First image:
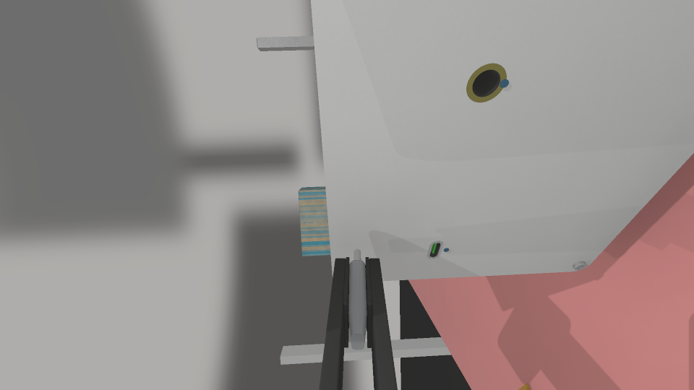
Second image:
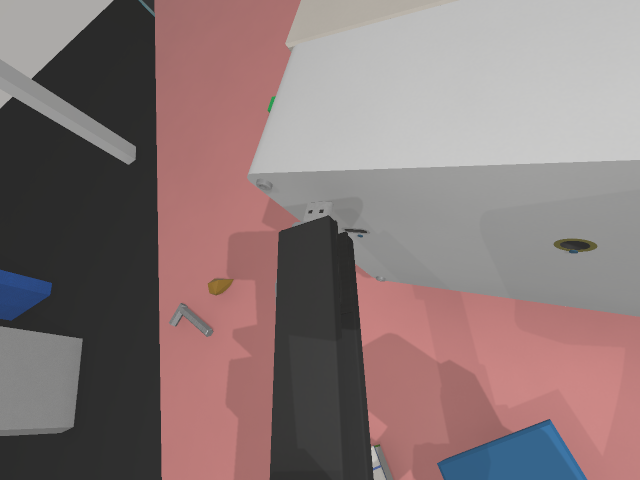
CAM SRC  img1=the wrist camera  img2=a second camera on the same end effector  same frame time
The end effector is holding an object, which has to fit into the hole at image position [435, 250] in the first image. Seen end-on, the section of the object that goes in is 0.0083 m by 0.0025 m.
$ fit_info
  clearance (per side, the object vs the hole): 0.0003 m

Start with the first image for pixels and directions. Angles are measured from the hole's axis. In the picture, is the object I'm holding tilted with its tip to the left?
No
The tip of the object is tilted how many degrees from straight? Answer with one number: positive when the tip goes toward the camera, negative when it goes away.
-5.2°
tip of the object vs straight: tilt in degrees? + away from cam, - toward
+5.2°
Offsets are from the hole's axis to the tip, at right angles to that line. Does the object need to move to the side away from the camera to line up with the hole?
Yes
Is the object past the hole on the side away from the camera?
No
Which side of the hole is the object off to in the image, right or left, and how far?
Left, 29.1 mm
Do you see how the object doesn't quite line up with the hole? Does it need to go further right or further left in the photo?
It needs to go further right.
